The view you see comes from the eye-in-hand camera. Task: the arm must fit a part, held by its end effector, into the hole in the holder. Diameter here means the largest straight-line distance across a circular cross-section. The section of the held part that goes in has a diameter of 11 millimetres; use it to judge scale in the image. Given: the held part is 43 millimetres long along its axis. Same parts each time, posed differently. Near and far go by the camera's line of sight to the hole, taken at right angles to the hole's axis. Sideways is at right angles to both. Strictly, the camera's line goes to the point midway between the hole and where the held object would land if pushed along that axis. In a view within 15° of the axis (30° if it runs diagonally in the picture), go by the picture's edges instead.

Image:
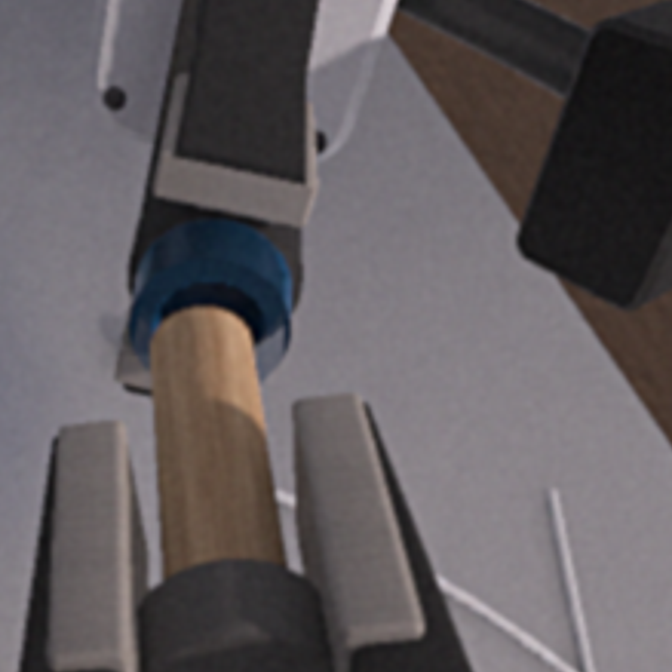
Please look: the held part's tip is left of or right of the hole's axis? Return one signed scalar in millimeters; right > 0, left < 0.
-1
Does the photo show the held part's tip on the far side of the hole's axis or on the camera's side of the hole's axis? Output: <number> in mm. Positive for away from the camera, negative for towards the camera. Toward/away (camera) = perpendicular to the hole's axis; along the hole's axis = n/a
-6
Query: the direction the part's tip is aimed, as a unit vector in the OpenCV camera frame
[-0.02, -0.70, 0.71]

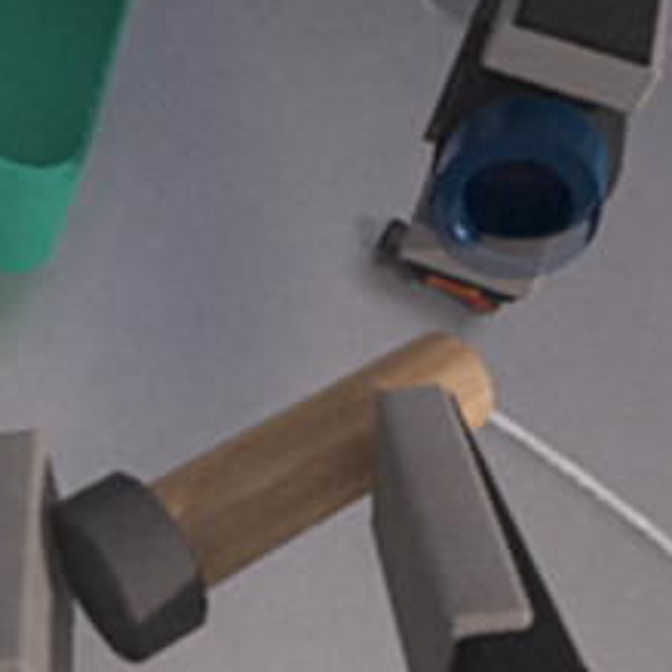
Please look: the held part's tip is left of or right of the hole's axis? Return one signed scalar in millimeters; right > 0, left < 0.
-2
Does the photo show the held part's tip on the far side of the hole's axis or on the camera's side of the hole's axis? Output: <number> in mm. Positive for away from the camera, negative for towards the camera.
0
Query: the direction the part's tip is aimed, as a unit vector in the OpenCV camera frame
[0.84, -0.44, 0.33]

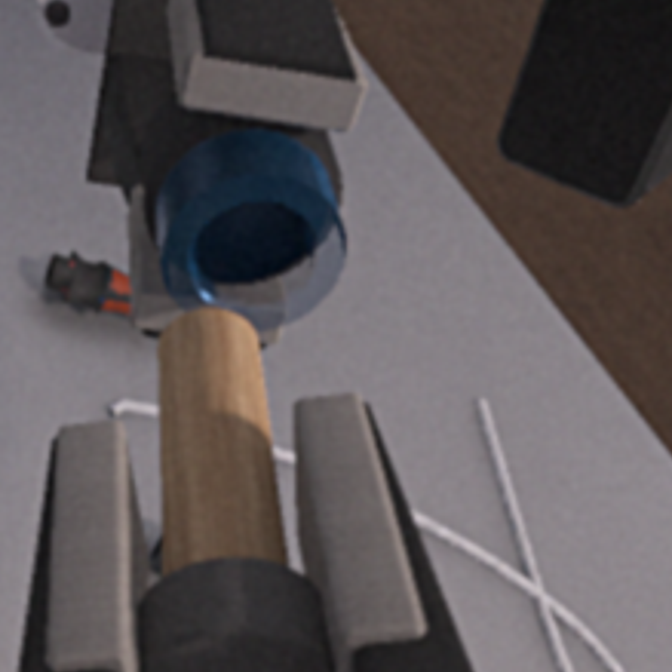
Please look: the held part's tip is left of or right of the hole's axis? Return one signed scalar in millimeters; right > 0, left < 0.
-6
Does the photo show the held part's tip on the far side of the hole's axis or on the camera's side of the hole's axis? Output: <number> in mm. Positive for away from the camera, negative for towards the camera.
7
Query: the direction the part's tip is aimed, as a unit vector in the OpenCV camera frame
[0.00, -0.70, 0.72]

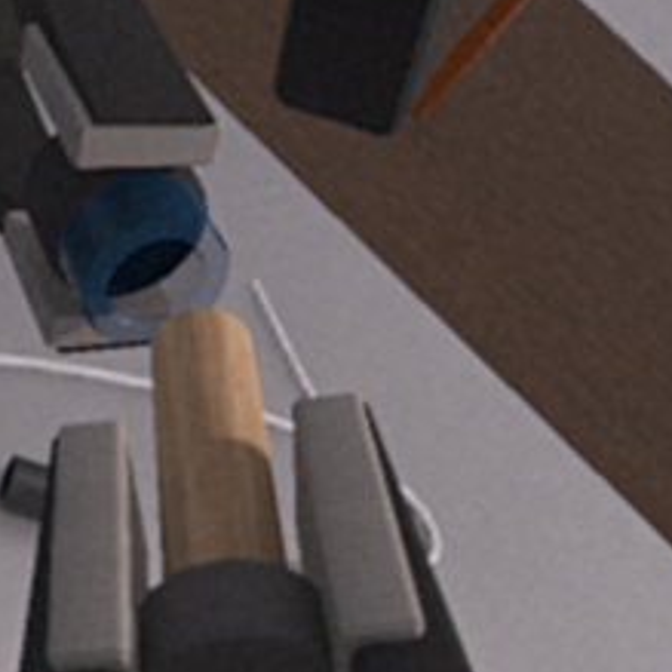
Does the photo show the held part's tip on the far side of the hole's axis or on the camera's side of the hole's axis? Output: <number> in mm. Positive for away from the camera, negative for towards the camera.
-7
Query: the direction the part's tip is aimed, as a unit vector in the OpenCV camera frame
[-0.02, -0.70, 0.71]

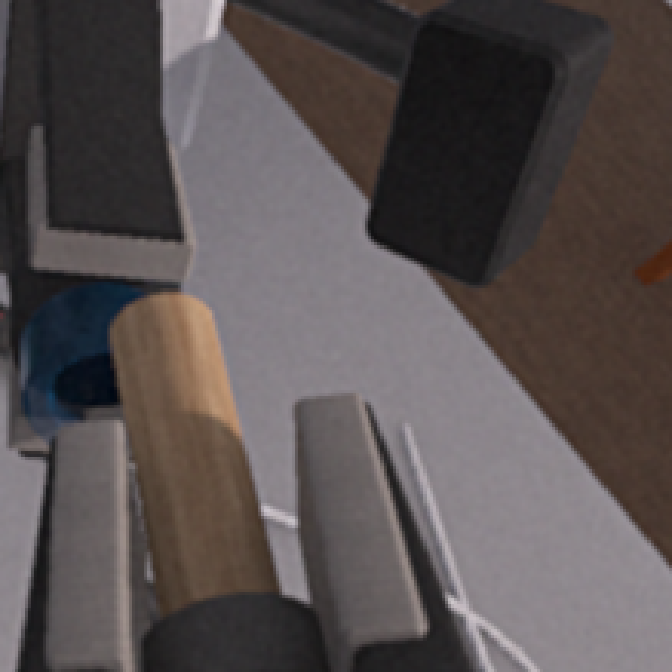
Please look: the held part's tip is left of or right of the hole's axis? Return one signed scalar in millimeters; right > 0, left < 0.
7
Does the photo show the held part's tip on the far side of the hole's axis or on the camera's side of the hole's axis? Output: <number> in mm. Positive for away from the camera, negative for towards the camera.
-13
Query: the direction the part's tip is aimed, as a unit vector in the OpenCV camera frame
[-0.14, -0.81, 0.57]

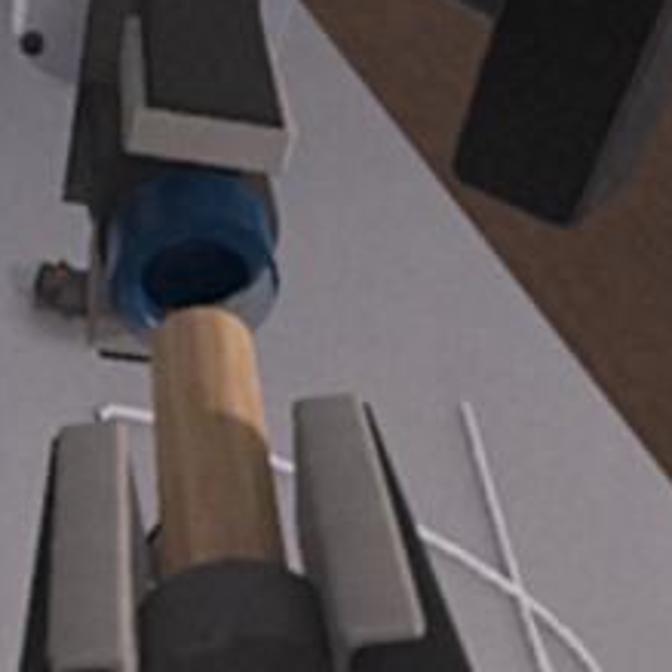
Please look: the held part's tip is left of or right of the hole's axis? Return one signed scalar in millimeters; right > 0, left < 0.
0
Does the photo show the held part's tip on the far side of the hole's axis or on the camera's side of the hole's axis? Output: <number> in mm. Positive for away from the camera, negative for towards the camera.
0
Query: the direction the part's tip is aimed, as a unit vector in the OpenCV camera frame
[-0.02, -0.70, 0.71]

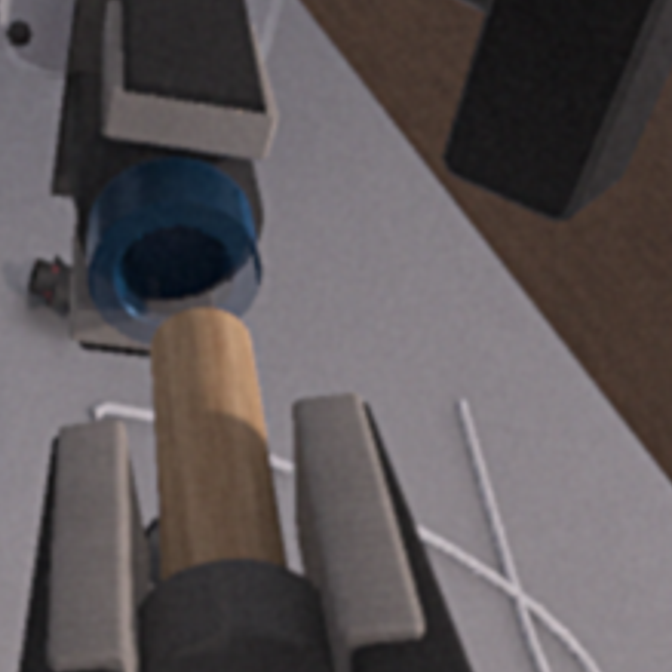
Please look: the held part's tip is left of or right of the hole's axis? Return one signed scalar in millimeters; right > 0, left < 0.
2
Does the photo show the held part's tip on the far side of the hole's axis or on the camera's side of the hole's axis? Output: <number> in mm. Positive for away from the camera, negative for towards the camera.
3
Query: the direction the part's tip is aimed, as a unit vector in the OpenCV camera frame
[-0.02, -0.70, 0.71]

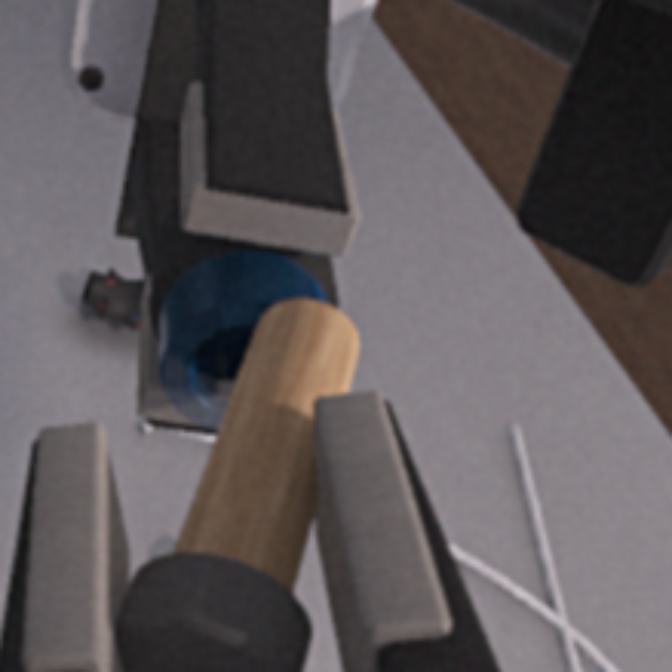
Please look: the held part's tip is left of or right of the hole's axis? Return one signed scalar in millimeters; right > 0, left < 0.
7
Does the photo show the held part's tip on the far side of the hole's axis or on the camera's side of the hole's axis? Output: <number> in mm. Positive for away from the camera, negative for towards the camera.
-6
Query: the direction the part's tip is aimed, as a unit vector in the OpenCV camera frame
[0.32, -0.71, 0.63]
